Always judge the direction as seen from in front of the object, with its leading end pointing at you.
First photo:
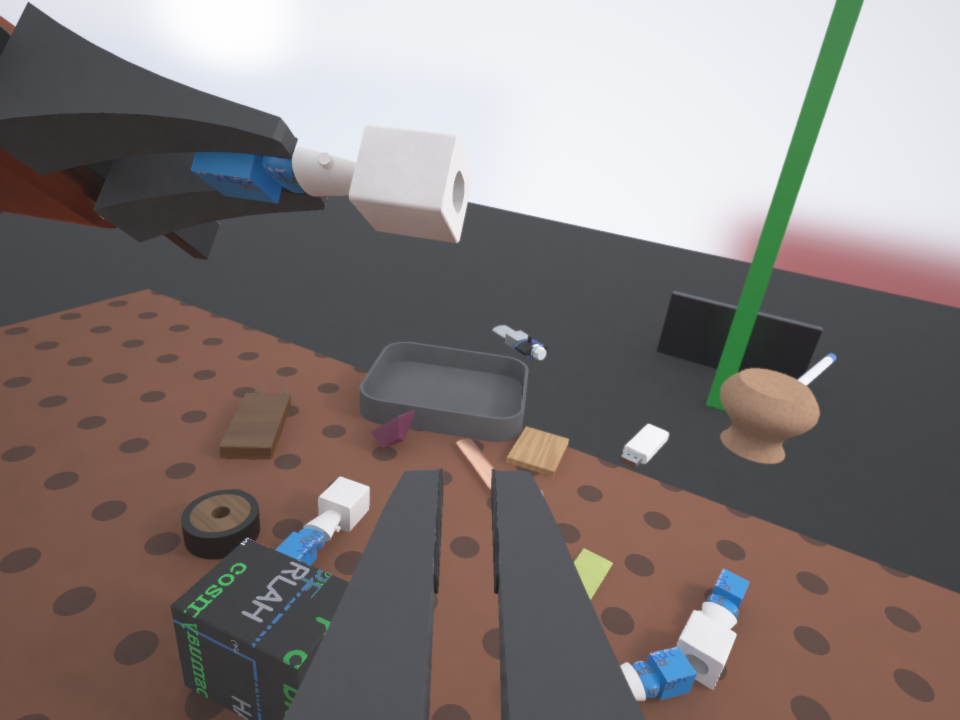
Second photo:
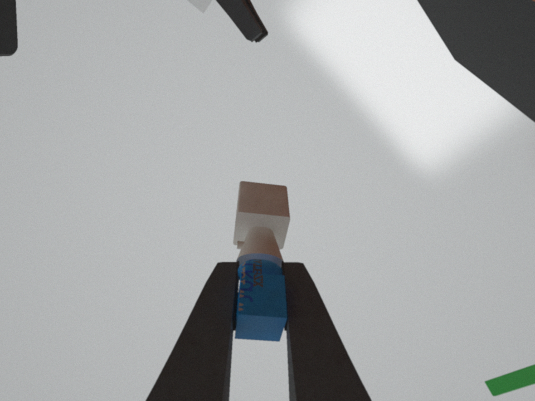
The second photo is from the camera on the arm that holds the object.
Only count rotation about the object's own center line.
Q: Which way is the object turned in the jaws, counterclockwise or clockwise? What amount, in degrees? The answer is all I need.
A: counterclockwise, 7.1°
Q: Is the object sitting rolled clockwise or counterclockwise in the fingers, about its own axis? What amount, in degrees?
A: counterclockwise, 7.1°
